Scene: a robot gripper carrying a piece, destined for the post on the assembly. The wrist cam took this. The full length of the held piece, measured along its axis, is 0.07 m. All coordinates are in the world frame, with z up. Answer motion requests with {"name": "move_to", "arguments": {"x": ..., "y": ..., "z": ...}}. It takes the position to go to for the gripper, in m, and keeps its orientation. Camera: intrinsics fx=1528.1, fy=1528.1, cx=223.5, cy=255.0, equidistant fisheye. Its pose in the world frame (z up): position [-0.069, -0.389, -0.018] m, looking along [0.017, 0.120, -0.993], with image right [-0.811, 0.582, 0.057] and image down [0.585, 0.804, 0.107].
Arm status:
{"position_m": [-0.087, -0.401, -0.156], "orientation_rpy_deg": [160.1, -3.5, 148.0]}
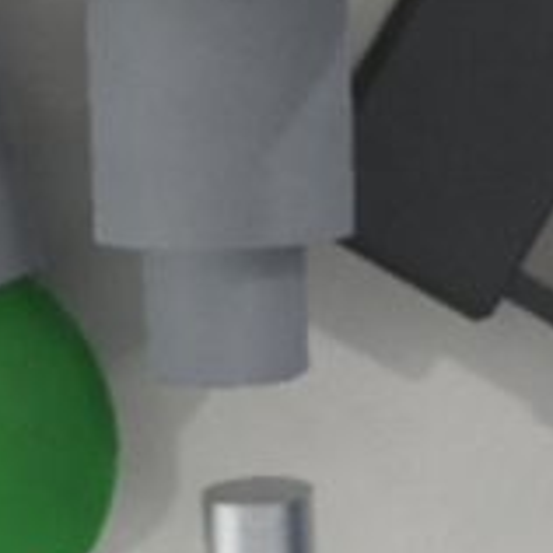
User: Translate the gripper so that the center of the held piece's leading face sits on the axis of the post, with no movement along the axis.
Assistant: {"name": "move_to", "arguments": {"x": -0.089, "y": -0.400, "z": -0.156}}
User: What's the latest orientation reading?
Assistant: [160.1, -3.5, 148.0]
